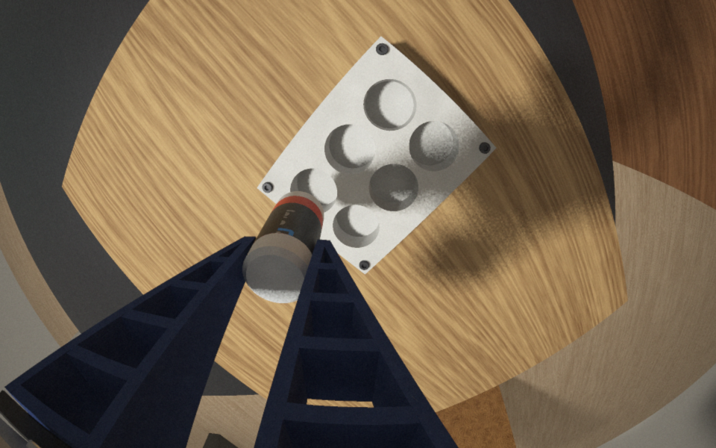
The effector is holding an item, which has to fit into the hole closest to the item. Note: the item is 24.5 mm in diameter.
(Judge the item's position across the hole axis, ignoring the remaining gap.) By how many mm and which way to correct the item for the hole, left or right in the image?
1.4 mm left

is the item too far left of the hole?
no

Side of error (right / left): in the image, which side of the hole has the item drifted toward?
Right

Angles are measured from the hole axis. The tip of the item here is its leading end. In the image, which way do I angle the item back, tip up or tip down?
Tip down

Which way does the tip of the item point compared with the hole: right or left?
Left
